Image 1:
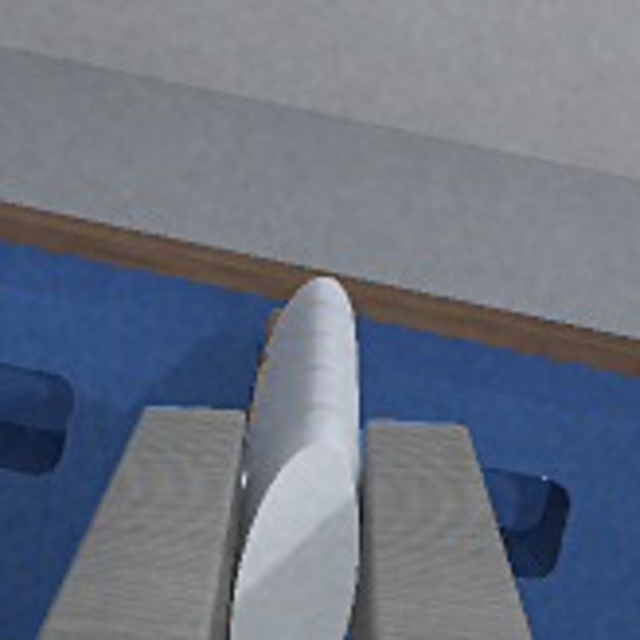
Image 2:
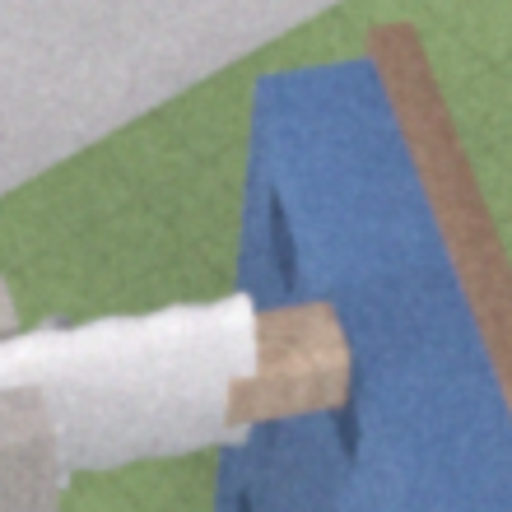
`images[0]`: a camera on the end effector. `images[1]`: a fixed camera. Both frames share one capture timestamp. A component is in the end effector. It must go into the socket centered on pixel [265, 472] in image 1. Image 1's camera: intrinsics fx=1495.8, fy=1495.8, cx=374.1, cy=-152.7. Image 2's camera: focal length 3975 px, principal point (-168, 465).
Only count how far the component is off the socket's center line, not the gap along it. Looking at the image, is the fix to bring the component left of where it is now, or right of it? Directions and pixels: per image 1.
The fix is to bring it left.

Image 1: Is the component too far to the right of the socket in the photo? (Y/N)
Y

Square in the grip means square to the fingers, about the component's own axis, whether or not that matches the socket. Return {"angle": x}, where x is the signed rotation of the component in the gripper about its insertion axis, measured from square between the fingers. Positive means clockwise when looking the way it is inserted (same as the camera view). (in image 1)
{"angle": 7}

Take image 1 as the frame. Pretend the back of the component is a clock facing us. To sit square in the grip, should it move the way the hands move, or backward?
It should move backward, 7°.

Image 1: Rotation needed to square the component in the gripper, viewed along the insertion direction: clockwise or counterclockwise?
Counterclockwise

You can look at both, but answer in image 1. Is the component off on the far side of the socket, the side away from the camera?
No

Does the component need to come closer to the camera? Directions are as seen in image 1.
No.

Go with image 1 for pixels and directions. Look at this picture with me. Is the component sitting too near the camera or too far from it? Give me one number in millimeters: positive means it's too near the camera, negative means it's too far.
+13.1 mm
